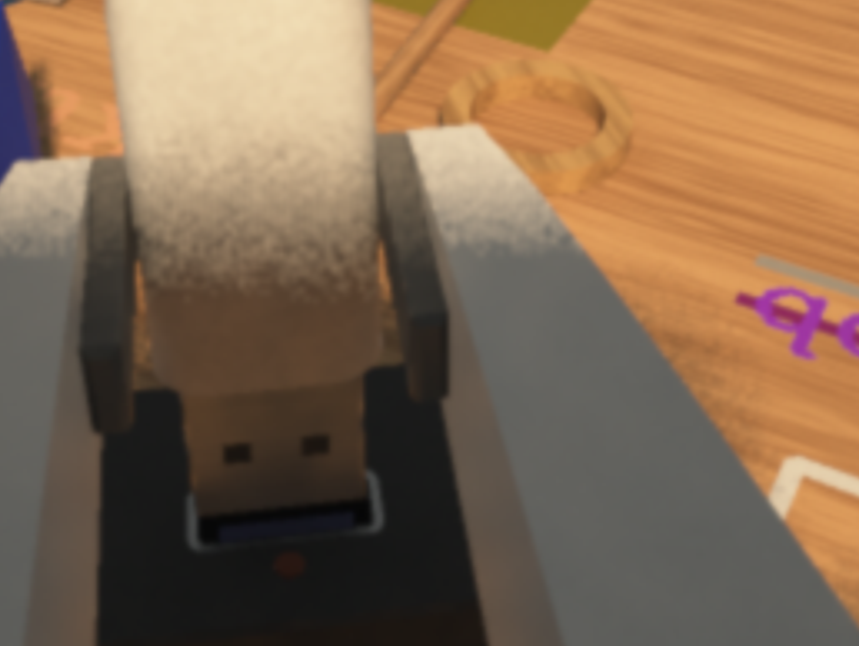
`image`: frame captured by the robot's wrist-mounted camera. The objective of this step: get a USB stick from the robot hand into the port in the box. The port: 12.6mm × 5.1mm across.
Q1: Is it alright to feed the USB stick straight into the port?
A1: Yes. It's lined up and straight, so push it straight in.
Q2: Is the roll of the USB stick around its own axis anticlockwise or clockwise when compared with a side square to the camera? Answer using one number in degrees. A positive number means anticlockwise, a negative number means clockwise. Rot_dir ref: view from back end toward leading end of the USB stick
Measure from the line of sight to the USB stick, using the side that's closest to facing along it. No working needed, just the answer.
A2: 0
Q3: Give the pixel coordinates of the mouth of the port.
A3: (285,510)
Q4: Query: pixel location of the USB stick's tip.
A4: (279,485)
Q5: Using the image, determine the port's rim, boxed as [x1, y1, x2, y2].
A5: [196, 475, 376, 546]
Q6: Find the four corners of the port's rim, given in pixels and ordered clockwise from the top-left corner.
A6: (196,493), (368,475), (376,526), (197,546)
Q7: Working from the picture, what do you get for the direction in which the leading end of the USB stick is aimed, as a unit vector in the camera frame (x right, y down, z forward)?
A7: [0.01, 0.85, 0.53]
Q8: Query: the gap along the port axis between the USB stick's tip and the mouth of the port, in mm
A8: 2.5
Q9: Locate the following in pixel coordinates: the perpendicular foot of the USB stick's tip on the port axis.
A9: (283,485)
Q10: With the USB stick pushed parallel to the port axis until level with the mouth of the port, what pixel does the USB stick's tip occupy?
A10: (281,510)
